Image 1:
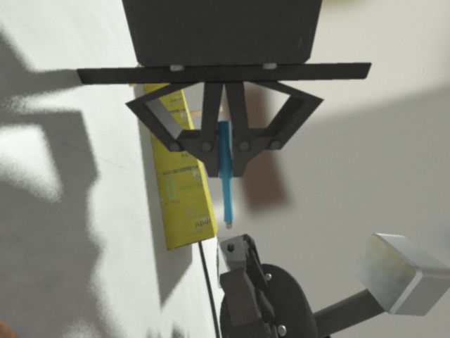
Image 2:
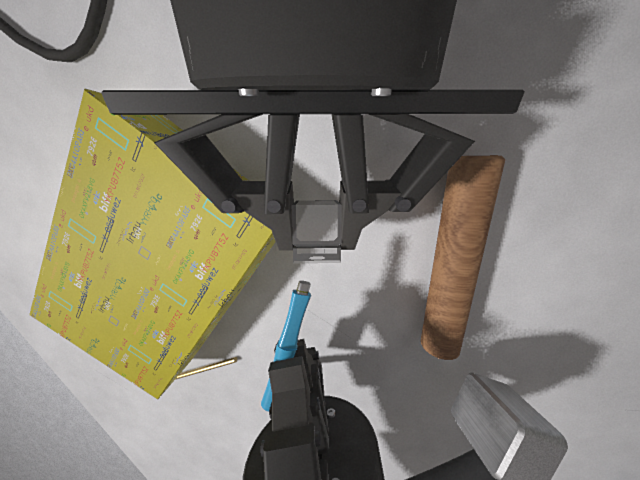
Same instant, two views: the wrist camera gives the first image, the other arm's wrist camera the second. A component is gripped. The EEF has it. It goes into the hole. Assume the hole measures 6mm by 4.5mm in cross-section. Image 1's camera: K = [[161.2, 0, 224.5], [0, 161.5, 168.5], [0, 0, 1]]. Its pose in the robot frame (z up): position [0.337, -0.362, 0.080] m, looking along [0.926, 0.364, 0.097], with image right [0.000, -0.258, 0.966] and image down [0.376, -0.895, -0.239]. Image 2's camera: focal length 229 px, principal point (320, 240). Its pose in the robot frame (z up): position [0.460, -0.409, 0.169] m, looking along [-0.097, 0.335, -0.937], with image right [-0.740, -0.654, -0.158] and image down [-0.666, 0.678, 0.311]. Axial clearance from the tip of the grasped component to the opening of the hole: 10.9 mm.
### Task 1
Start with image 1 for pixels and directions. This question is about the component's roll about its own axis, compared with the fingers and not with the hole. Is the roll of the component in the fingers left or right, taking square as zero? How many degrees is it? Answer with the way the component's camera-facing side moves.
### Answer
Unclear from this view: somewhere between 26.0 degrees left and 2.0 degrees right. A closer look or another angle would help.
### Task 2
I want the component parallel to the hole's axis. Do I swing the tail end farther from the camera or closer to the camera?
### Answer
Closer
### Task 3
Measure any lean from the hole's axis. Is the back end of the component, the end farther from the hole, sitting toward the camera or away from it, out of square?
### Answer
Away from it
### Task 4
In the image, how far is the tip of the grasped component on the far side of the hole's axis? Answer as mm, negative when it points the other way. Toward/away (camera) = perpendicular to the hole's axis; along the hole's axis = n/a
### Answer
5.4
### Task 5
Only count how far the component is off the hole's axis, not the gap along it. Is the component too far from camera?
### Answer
Yes
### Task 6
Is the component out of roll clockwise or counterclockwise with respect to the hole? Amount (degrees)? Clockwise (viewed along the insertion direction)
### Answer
Can't tell exactly from this view: probably between 37.0 degrees clockwise and 9.0 degrees clockwise. I'd look again from closer, or from another side.
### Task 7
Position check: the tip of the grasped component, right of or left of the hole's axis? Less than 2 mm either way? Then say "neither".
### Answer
neither
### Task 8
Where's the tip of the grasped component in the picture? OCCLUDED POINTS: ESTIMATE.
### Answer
(229, 227)
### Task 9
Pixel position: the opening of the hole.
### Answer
(230, 247)
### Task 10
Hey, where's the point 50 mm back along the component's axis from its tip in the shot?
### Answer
(224, 146)
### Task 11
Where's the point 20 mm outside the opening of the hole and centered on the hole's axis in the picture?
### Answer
(229, 220)
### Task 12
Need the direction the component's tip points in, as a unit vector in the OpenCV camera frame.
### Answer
[0.06, 0.99, 0.08]
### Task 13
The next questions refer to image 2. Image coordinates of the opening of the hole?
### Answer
(317, 257)
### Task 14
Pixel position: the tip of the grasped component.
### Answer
(304, 282)
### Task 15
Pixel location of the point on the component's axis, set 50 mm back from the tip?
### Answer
(277, 379)
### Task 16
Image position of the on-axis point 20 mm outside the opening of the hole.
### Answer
(317, 302)
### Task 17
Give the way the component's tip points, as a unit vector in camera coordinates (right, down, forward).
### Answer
[0.27, -0.95, -0.18]
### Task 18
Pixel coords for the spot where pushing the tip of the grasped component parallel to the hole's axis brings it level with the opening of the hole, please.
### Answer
(304, 257)
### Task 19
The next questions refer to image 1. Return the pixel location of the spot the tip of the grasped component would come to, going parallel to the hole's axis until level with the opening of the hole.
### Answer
(229, 240)
